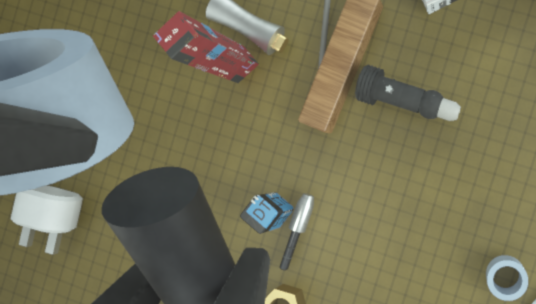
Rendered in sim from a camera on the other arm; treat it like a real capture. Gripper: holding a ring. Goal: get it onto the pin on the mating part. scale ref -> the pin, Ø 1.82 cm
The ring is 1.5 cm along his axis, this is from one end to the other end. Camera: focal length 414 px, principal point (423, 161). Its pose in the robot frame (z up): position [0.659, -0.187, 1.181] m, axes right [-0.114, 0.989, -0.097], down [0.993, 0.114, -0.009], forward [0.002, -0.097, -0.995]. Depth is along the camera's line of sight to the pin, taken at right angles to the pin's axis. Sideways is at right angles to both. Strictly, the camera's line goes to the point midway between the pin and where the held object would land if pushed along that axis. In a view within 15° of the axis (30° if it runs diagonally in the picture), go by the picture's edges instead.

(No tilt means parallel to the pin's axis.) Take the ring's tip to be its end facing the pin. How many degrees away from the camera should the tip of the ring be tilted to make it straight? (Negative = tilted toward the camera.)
2.7°

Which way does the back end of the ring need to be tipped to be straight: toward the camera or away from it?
The back end needs to be tipped toward the camera.

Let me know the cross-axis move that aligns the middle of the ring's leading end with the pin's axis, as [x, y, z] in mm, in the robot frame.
[-4.6, 6.8, -5.4]

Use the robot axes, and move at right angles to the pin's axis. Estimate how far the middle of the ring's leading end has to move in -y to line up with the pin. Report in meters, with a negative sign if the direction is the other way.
-0.0068

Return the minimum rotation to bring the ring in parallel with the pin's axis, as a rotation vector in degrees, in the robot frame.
[-1, 2, -2]

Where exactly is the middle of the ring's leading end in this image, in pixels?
(47, 145)

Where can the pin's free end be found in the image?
(151, 194)

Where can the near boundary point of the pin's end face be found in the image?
(168, 217)

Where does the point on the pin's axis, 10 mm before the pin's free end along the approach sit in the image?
(131, 158)

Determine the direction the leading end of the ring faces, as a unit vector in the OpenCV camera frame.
[0.01, 0.79, 0.62]

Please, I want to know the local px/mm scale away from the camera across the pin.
3.0

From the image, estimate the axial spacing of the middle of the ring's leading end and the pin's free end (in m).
0.0177 m

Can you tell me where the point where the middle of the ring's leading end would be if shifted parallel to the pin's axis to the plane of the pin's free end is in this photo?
(97, 215)

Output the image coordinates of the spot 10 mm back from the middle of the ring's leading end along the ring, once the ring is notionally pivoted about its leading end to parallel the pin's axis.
(12, 94)

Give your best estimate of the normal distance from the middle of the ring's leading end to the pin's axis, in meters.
0.0098 m
